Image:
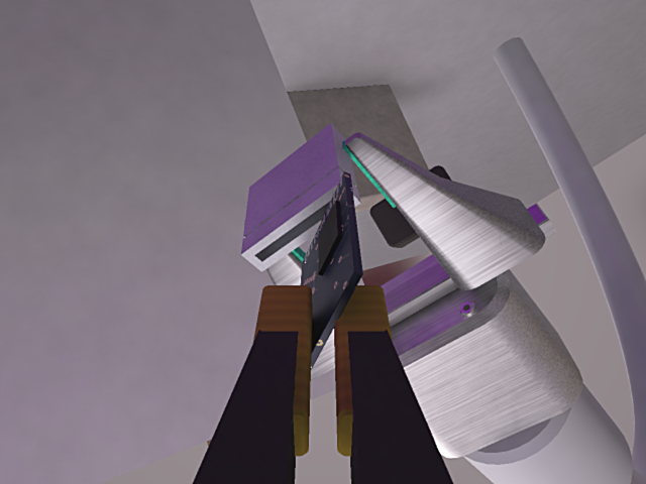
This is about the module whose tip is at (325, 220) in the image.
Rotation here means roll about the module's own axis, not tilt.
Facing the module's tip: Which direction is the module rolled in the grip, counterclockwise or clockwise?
Counterclockwise
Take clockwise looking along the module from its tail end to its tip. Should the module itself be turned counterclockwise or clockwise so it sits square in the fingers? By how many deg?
Counterclockwise, 22.3°
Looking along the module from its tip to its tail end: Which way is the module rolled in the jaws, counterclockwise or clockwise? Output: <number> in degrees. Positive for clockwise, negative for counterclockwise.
-22.3
